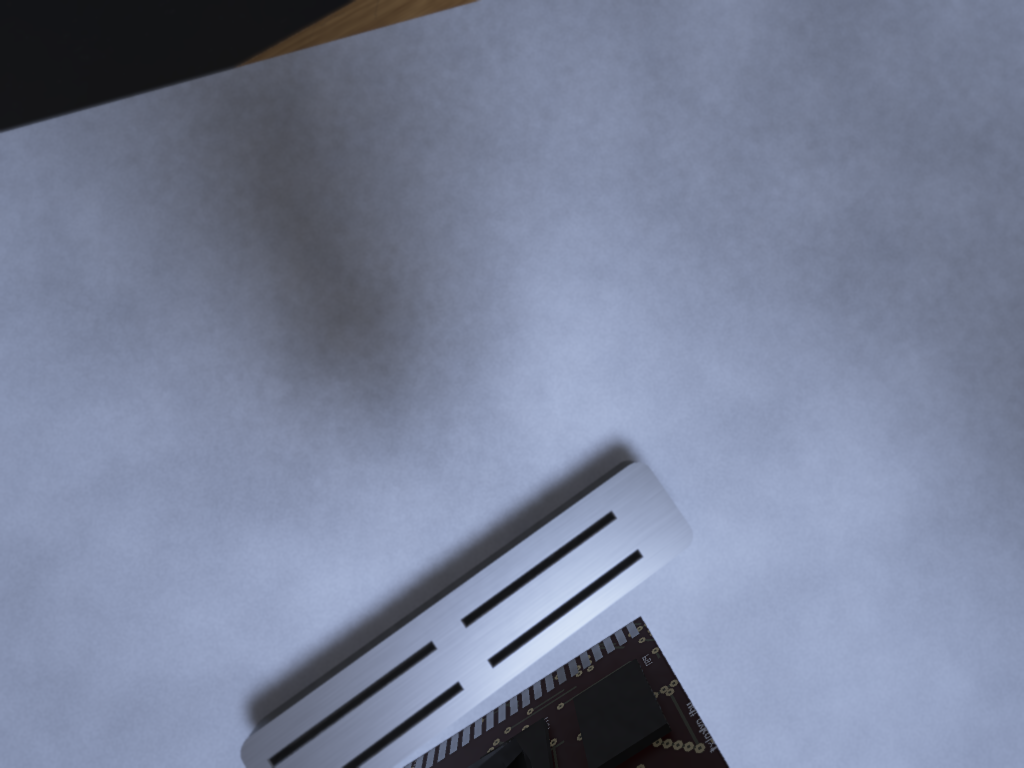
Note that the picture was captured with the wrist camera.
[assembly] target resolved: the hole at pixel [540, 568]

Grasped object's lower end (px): [501, 709]
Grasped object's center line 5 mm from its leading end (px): [502, 733]
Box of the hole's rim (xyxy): [462, 512, 615, 626]
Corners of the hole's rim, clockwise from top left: [462, 619], [611, 512], [615, 518], [466, 626]
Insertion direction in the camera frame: [-0.06, 0.09, 0.99]
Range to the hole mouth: 15.3 cm
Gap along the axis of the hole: 65.6 mm
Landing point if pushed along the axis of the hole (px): [491, 583]

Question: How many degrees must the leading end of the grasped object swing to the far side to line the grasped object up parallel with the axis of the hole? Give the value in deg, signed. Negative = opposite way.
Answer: 6

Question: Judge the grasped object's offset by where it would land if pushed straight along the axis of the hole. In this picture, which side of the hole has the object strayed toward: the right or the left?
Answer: It has strayed toward the left.

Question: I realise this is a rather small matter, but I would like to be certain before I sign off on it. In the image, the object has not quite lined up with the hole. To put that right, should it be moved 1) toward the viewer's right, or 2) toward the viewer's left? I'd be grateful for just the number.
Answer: 1

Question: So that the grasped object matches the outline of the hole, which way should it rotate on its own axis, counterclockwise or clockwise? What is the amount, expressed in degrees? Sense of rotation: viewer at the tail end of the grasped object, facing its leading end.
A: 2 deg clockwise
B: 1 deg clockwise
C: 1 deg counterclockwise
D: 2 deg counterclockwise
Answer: D

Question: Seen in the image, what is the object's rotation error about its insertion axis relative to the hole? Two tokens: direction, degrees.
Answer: clockwise 2

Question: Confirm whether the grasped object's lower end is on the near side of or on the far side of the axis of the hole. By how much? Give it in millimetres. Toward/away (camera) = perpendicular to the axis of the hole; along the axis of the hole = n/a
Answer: Far side, 0.2 mm
